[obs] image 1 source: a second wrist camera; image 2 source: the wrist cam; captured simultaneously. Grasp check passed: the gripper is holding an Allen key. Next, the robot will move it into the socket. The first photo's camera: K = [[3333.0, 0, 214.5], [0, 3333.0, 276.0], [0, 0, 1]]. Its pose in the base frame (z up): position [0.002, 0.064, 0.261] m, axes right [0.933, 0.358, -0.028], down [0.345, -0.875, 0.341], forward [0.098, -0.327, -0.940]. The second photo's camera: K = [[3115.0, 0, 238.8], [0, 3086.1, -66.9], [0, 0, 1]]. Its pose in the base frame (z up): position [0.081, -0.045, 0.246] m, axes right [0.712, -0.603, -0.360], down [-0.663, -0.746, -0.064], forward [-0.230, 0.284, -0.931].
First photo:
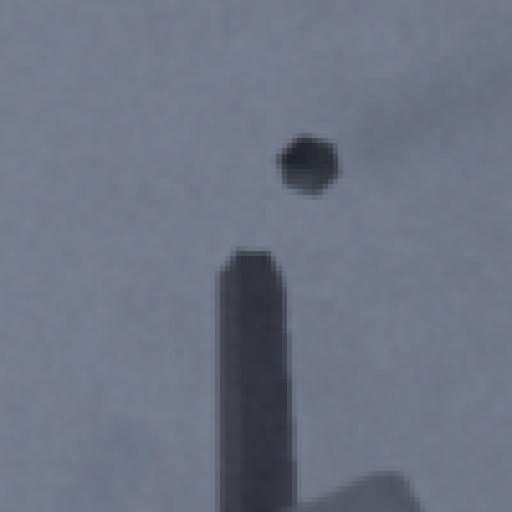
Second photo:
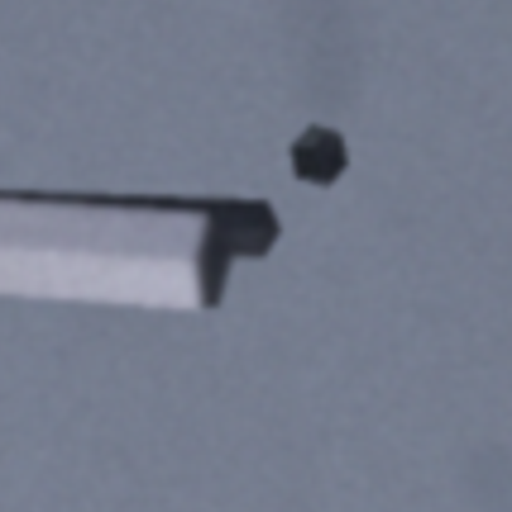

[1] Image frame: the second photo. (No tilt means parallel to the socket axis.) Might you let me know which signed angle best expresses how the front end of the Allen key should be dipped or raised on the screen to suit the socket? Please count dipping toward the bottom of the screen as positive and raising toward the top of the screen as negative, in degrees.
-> -1.6°

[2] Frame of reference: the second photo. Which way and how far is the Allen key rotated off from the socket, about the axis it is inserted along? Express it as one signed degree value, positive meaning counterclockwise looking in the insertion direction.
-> +12.9°

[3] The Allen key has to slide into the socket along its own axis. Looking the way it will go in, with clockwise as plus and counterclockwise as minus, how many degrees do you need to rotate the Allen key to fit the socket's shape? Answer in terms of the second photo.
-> +12.9°

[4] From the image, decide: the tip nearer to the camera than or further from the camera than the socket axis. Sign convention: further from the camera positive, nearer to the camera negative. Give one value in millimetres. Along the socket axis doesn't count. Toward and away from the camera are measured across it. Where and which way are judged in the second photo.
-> -0.5
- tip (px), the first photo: x=251, y=276
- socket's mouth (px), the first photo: x=309, y=165
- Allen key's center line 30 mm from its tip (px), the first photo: x=256, y=458
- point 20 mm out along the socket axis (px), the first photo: x=308, y=266
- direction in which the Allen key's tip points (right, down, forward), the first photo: [0.00, -0.33, 0.94]
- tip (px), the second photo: x=252, y=228
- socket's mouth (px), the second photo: x=318, y=155
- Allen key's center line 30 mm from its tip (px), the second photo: x=55, y=226
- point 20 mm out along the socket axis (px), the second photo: x=208, y=156
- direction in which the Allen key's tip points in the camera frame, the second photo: [0.35, 0.09, 0.93]
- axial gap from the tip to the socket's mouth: 14.3 mm
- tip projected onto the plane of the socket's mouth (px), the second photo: x=328, y=222
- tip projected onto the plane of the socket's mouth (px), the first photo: x=254, y=204

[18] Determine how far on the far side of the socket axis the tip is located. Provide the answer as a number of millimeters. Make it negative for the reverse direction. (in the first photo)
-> 2.8

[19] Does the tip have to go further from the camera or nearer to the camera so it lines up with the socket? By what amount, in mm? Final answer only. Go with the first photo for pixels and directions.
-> nearer, 2.8 mm
